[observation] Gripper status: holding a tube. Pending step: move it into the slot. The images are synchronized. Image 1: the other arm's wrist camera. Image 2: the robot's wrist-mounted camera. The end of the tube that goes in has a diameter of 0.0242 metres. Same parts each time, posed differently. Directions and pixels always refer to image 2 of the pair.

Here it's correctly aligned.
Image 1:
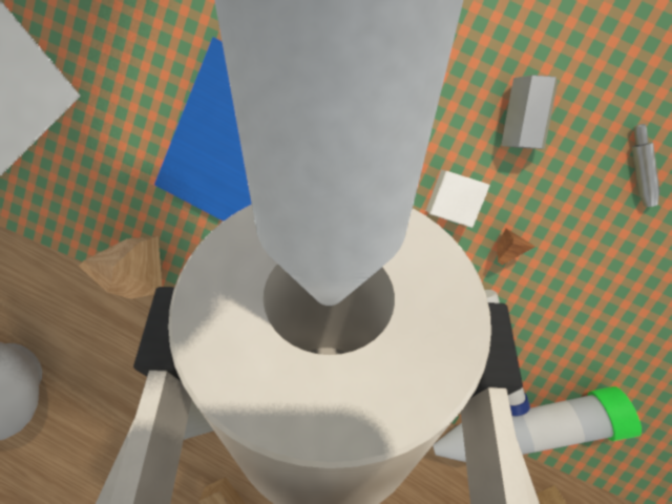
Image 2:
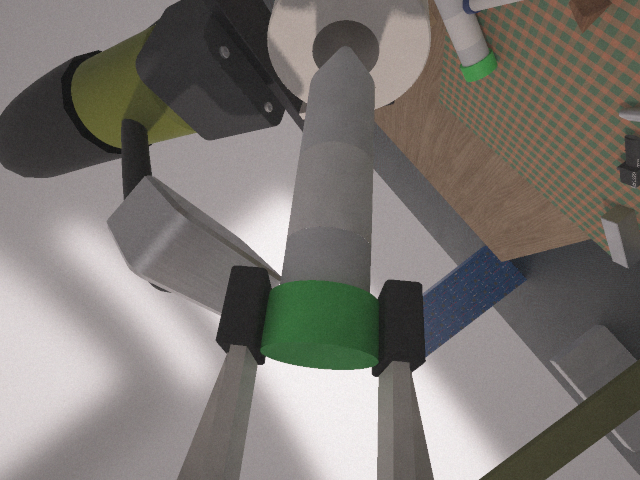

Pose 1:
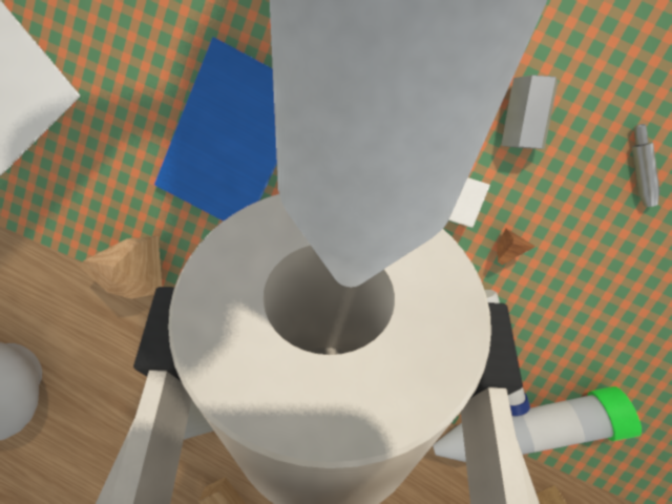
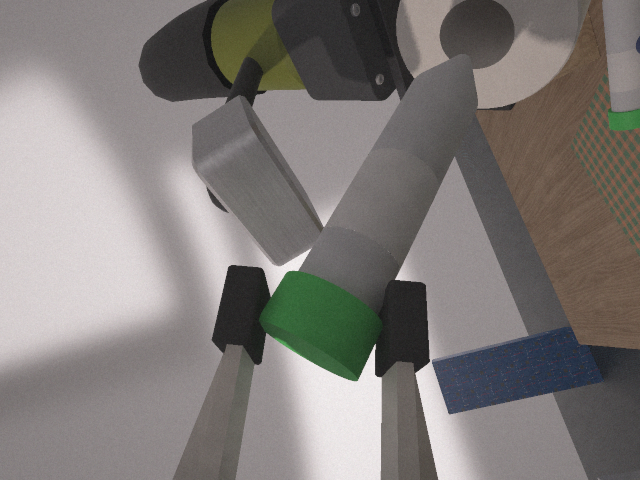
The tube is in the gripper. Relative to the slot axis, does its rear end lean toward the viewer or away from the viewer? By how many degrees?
away, 3 deg
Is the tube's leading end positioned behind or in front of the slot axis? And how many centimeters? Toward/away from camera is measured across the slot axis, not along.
behind, 0.4 cm

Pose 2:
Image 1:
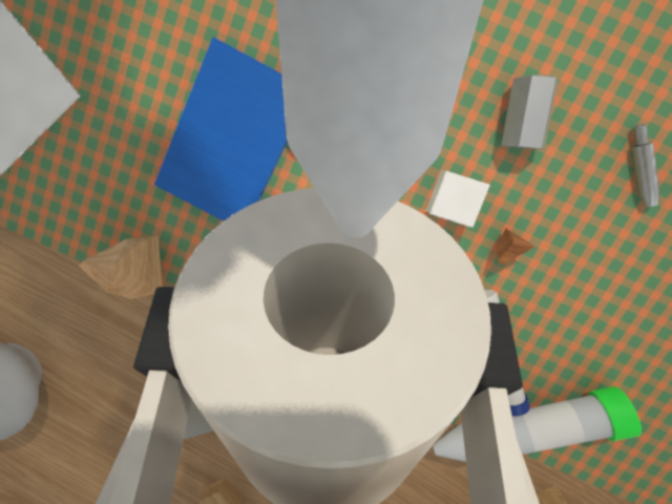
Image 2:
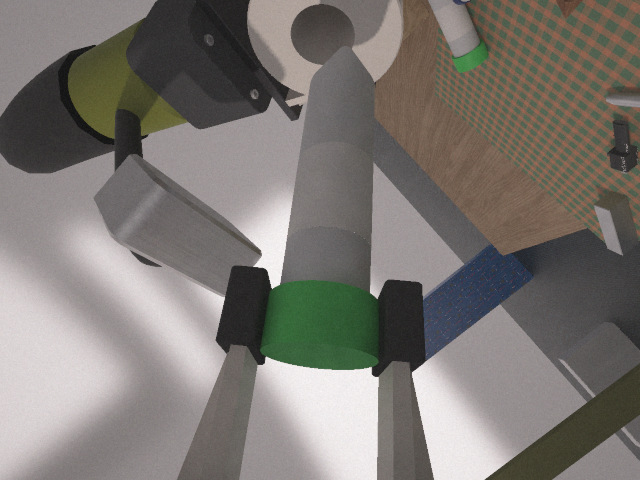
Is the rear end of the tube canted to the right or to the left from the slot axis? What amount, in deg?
0 deg
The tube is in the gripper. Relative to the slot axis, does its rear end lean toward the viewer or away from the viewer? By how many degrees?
0 deg
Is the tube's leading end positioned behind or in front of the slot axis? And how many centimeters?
in front, 0.1 cm
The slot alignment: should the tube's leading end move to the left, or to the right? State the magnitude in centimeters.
left, 1.0 cm

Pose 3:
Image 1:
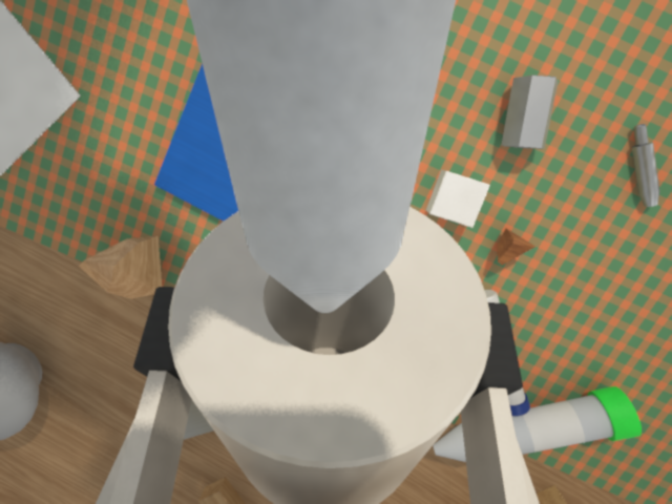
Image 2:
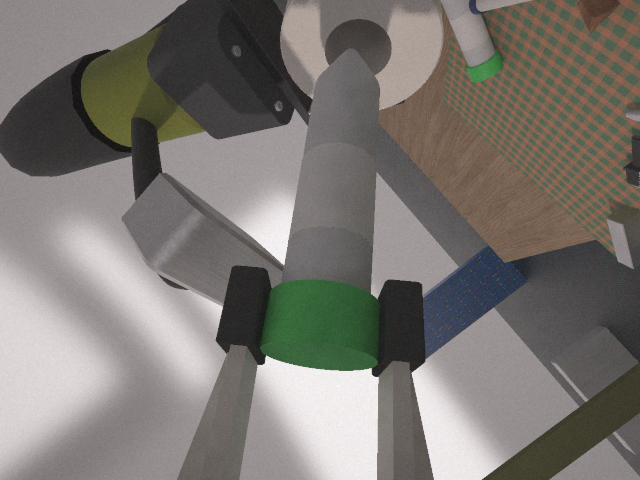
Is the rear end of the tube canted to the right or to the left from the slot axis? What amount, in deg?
left, 1 deg
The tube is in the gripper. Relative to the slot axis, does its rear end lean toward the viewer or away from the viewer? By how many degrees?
0 deg
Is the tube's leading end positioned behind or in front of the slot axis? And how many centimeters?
behind, 0.1 cm
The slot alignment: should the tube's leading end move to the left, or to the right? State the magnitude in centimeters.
right, 0.3 cm

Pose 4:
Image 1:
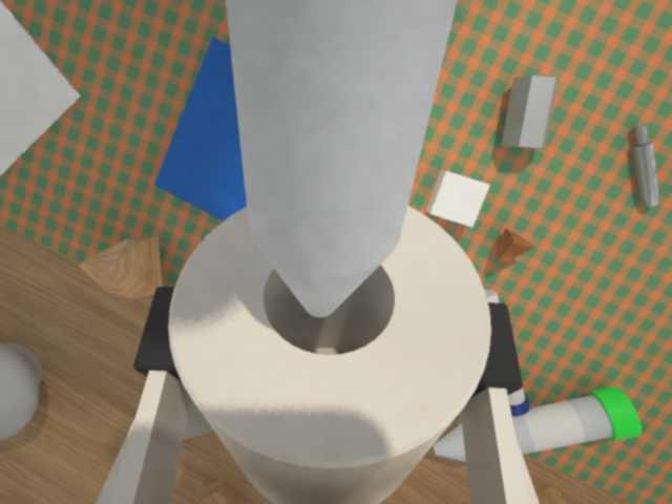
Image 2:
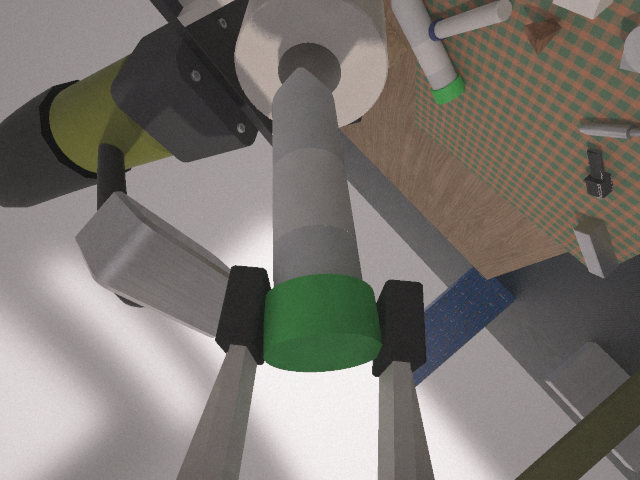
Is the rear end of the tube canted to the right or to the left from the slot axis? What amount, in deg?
right, 7 deg
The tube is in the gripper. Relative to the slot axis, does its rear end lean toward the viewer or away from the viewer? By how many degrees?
toward, 2 deg
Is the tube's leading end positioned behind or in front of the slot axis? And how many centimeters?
0.0 cm
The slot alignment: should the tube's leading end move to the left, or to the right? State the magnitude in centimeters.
right, 0.4 cm
